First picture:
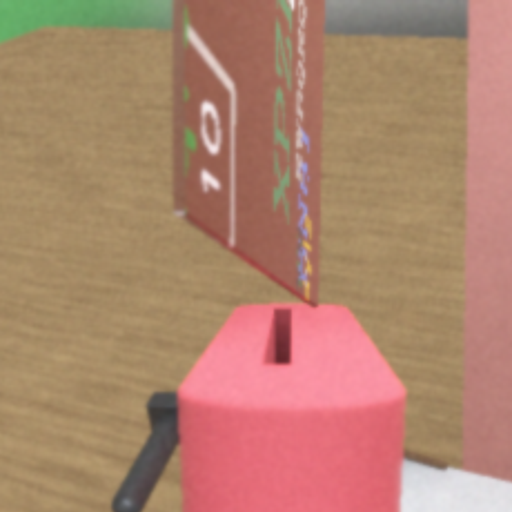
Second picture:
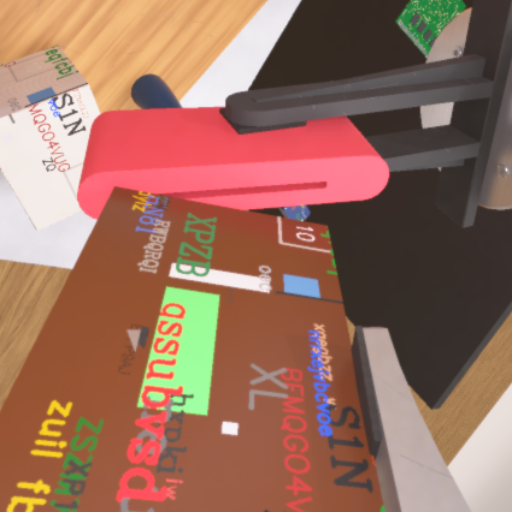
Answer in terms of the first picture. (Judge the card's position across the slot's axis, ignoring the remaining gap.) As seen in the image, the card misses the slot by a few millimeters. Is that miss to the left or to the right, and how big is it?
To the left, 1 mm

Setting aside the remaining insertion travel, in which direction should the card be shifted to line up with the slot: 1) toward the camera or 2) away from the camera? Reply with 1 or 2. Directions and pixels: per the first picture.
1

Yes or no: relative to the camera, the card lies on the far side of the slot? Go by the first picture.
Yes

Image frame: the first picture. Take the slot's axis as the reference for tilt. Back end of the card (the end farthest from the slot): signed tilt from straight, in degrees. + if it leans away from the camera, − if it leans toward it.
11°

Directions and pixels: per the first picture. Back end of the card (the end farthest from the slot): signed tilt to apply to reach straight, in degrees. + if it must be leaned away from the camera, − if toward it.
-11°

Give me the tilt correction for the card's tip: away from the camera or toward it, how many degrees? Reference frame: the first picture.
Away from the camera, 11°
